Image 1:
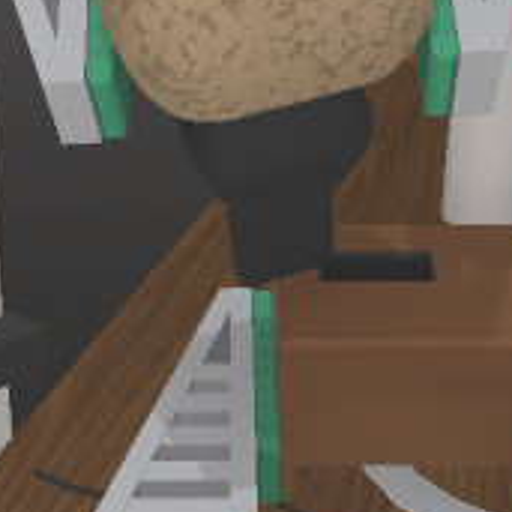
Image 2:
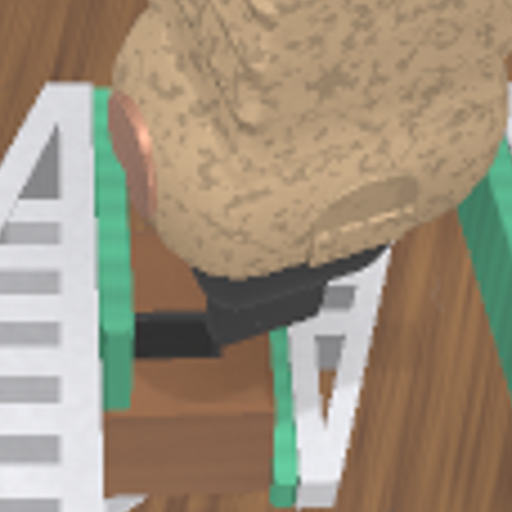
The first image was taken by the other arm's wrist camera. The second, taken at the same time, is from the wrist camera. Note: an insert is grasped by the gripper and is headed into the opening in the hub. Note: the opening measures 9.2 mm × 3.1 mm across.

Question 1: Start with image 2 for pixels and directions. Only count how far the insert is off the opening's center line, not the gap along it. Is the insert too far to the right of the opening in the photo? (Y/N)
Y
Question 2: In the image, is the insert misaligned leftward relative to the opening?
No
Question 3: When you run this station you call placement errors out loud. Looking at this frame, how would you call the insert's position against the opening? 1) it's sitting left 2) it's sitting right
2
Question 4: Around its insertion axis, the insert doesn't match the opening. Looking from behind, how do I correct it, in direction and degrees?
Clockwise by 19°
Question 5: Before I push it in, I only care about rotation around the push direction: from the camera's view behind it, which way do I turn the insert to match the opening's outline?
Clockwise
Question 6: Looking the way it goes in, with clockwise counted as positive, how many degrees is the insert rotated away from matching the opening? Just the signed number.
-19
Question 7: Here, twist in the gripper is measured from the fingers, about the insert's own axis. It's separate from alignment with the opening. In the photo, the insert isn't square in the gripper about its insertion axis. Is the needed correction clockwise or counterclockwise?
Clockwise
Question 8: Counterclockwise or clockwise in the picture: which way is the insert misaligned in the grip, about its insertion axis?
counterclockwise
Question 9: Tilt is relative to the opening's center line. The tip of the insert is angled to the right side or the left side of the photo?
It is angled to the left side.
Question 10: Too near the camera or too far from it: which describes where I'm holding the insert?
Too far from it.
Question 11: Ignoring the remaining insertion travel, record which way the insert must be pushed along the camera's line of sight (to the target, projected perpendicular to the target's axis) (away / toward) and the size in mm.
Toward, 1.1 mm
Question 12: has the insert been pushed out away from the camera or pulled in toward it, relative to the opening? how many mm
pushed out away from the camera, 1.1 mm
